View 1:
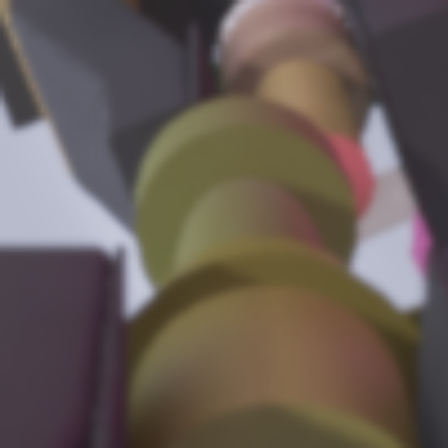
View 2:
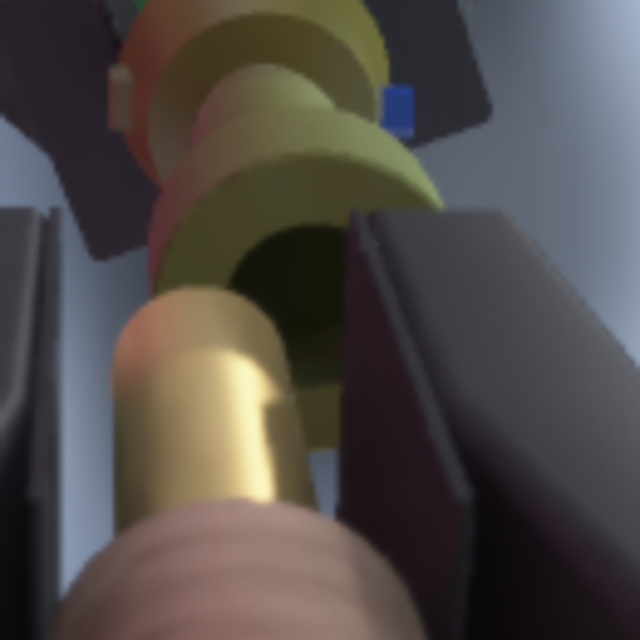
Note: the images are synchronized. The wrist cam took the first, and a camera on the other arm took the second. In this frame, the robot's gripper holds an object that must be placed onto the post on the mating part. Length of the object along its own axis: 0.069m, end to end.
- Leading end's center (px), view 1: (242, 199)
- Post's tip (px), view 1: (322, 192)
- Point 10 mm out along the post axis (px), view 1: (330, 225)
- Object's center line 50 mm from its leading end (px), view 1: (267, 417)
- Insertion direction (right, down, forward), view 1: [0.00, -0.33, 0.95]
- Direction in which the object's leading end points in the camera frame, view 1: [0.00, -0.33, 0.95]
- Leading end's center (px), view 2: (311, 307)
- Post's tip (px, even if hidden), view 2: (197, 356)
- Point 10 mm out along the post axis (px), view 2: (190, 296)
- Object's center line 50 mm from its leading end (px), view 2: (252, 89)
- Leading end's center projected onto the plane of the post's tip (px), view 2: (314, 317)
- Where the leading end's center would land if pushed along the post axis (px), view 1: (242, 194)
